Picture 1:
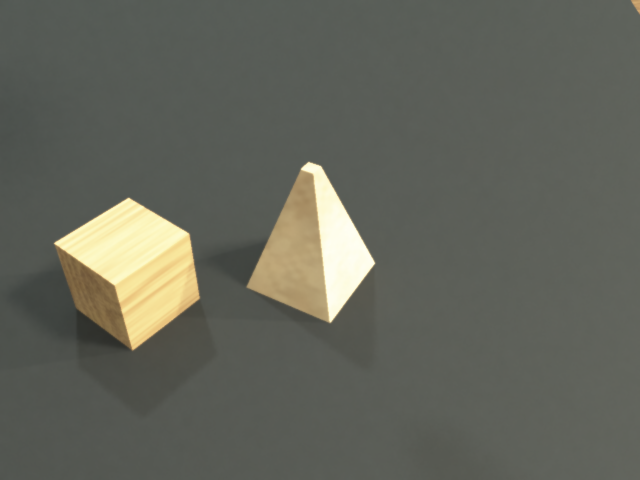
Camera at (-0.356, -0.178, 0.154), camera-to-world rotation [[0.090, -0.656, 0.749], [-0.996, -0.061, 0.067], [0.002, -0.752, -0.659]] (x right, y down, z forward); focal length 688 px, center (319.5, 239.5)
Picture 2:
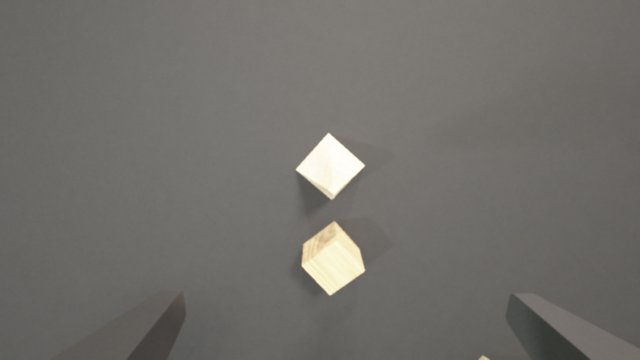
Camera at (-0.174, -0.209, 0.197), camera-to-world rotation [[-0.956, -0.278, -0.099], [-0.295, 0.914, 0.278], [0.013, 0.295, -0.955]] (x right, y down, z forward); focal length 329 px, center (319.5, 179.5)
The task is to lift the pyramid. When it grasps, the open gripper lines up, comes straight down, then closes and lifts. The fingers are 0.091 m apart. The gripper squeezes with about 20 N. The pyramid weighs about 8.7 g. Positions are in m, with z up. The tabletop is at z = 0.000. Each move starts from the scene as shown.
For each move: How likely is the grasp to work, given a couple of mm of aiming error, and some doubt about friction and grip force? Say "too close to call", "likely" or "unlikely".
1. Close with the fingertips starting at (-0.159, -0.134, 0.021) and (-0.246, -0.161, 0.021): unlikely
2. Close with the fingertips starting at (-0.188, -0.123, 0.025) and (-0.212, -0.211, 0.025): likely
